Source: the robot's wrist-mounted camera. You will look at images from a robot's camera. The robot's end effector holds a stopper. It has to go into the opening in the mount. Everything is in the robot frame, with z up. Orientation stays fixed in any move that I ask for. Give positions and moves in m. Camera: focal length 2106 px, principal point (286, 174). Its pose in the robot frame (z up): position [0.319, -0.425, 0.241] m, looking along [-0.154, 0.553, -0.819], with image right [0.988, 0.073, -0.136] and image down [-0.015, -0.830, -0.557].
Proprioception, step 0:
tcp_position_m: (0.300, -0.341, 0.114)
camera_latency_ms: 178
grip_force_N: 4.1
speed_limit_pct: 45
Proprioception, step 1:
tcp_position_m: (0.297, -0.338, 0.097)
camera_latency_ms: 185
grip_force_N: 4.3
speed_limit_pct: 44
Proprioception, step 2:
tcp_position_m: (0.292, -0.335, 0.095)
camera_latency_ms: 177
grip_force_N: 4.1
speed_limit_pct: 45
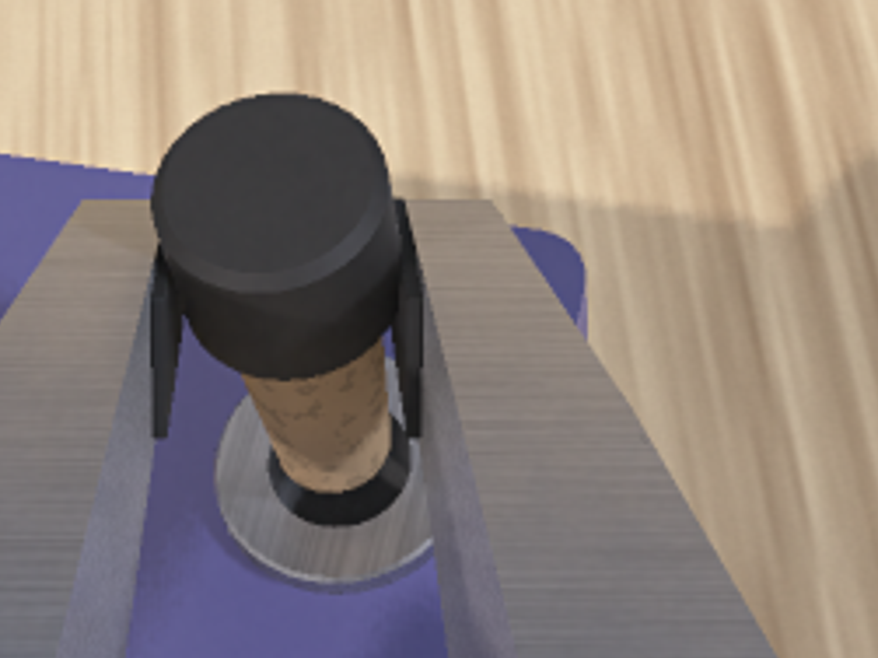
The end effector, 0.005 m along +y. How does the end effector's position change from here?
(0.000, 0.005, 0.000)
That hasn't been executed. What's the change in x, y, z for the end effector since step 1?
(-0.005, 0.003, -0.002)
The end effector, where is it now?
(0.292, -0.335, 0.095)
